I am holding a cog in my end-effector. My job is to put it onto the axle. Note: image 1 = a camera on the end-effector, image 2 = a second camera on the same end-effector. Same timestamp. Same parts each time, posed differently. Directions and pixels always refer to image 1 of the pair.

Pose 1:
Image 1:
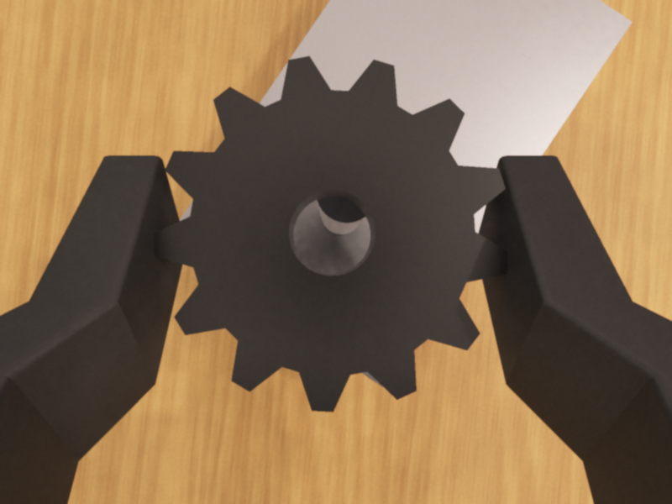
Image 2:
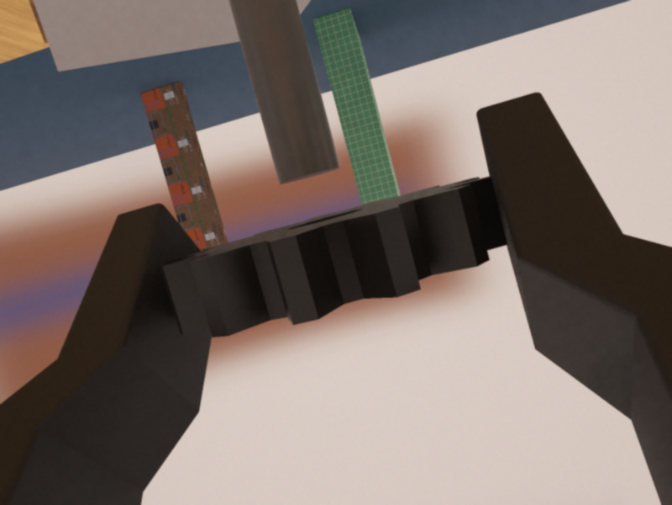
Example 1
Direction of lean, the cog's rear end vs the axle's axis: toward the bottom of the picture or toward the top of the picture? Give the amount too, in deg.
0 deg
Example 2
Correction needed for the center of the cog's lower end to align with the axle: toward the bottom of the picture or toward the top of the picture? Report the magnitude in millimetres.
8 mm up
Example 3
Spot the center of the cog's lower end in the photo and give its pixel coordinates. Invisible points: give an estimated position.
(332, 235)
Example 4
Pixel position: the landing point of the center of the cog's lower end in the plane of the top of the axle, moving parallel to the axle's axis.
(331, 236)
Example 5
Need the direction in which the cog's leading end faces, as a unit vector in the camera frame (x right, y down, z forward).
[0.00, 0.01, 1.00]

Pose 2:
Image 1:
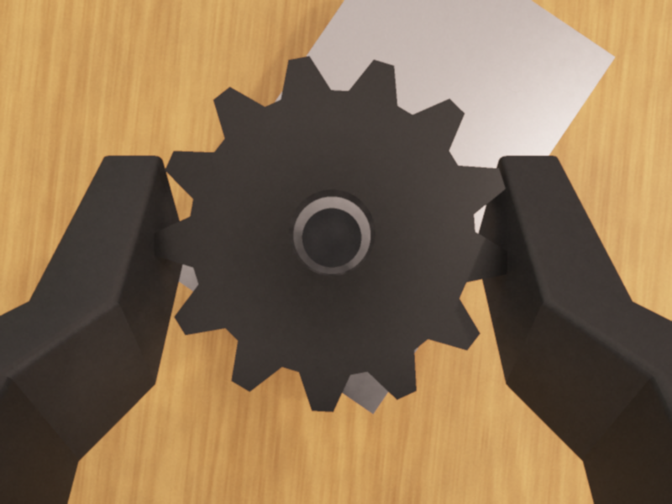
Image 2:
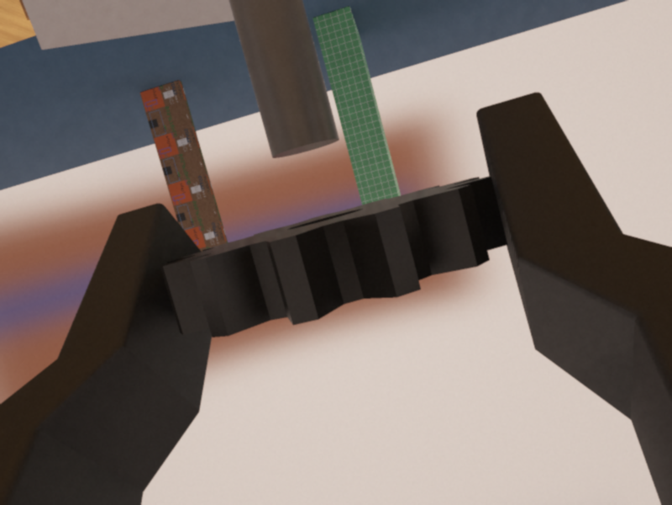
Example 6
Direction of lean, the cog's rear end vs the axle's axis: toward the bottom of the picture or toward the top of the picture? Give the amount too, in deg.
0 deg
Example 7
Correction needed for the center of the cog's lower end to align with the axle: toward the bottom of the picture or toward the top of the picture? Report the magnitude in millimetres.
0 mm
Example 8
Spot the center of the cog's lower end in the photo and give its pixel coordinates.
(332, 235)
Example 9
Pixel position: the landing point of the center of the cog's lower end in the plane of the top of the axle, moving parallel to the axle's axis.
(331, 237)
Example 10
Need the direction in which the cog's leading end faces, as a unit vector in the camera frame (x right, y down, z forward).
[0.00, 0.01, 1.00]

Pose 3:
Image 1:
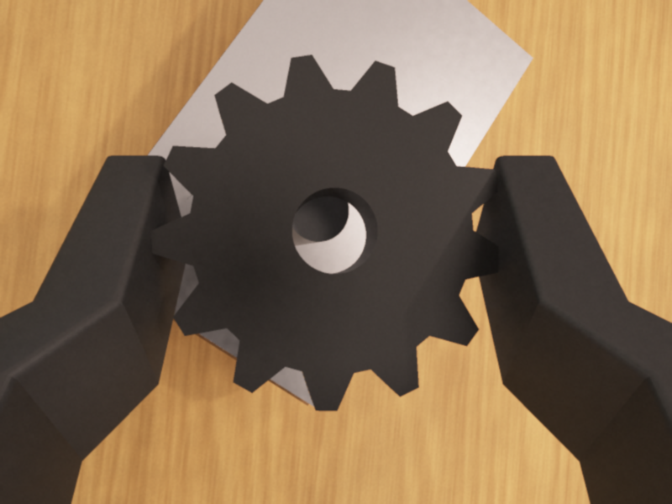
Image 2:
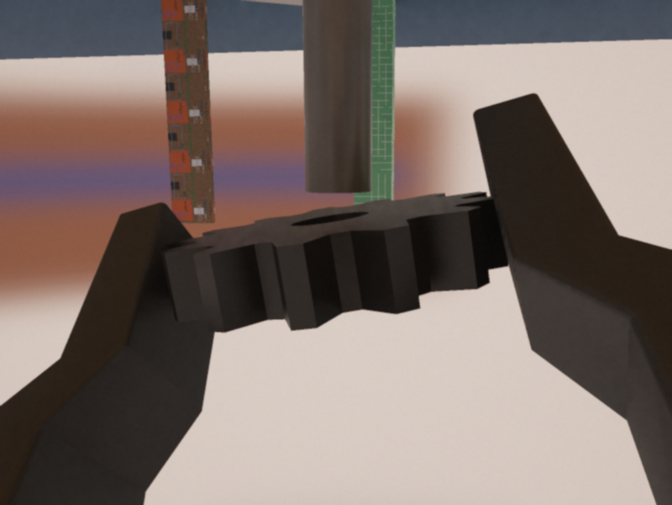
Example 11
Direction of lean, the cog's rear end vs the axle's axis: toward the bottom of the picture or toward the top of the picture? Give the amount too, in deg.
1 deg up
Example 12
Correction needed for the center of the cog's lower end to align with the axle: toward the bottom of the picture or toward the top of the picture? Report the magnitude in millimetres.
4 mm up
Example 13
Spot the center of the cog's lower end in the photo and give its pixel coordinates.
(327, 235)
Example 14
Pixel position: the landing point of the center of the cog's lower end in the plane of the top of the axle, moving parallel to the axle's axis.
(321, 236)
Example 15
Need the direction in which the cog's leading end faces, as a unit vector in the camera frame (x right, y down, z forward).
[-0.12, 0.04, 0.99]

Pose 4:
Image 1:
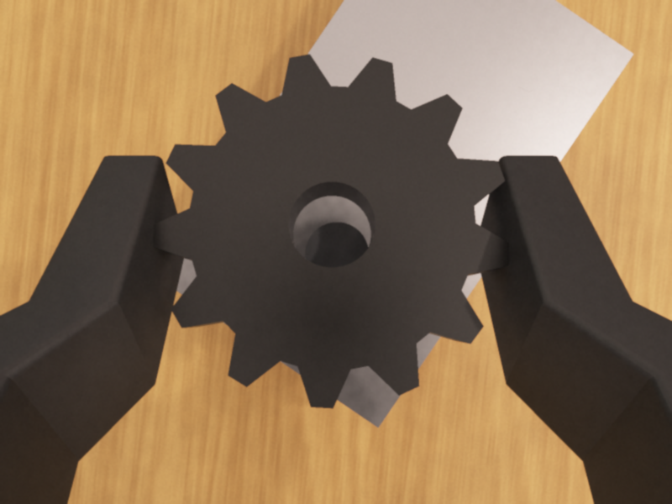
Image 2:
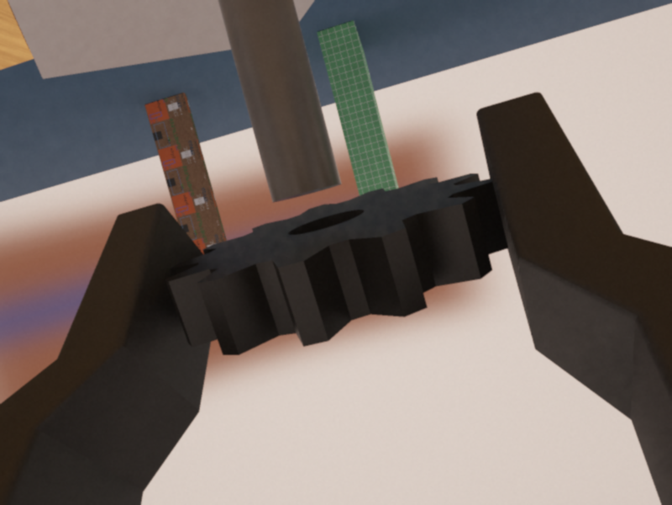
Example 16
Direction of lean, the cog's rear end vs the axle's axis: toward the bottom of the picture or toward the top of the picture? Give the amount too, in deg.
7 deg up
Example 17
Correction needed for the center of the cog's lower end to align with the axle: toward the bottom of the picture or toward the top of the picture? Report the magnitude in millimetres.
3 mm down
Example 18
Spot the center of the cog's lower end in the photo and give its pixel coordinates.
(332, 234)
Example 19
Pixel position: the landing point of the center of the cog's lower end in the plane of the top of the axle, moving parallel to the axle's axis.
(331, 234)
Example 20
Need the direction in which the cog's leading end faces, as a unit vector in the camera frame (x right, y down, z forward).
[0.00, 0.11, 0.99]

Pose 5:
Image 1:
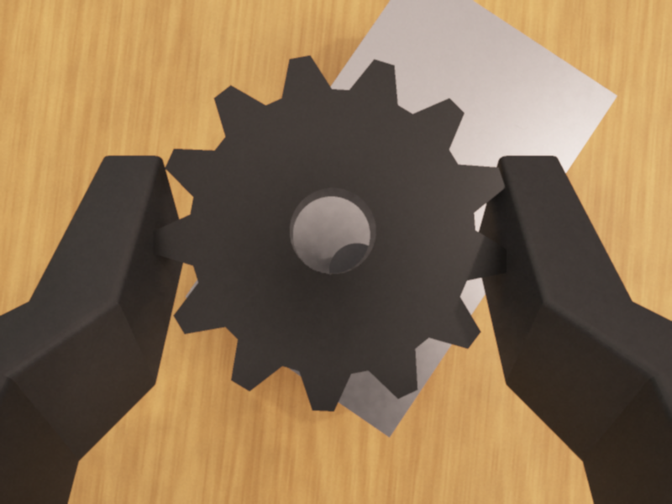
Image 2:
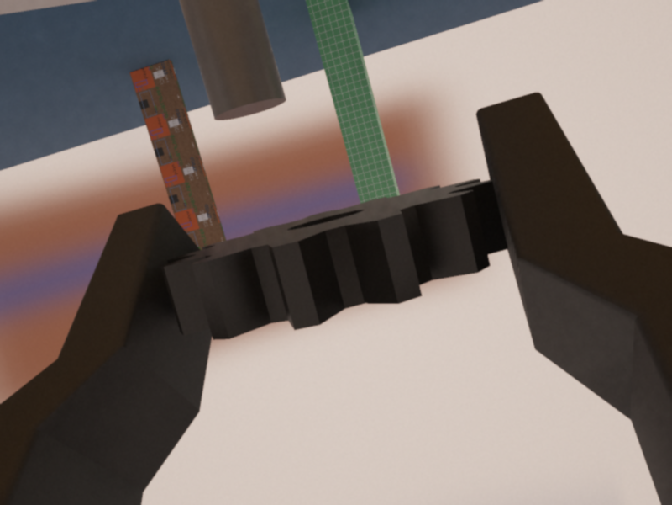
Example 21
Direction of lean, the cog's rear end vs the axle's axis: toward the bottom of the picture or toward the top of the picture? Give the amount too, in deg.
1 deg down
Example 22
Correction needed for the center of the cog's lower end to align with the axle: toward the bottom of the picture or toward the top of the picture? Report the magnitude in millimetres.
6 mm down
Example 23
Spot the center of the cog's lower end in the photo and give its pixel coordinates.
(331, 235)
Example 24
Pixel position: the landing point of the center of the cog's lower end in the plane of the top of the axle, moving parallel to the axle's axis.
(331, 242)
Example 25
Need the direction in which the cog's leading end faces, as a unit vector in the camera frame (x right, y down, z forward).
[-0.02, 0.03, 1.00]
